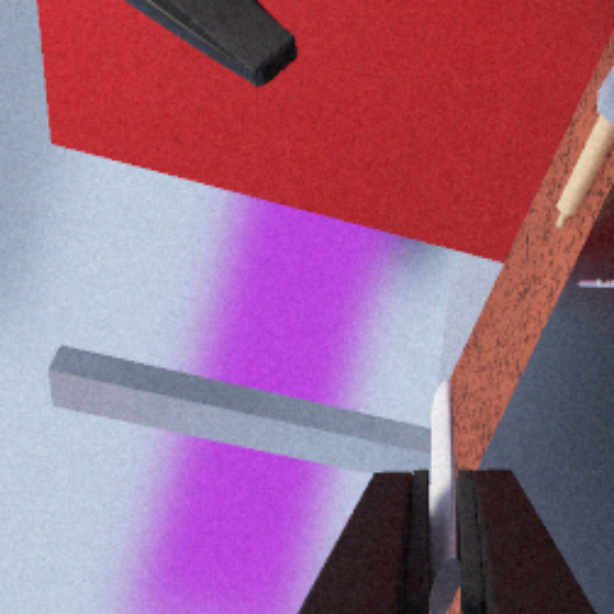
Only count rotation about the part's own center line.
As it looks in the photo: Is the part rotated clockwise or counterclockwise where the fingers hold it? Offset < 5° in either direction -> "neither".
clockwise
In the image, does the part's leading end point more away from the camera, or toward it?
away
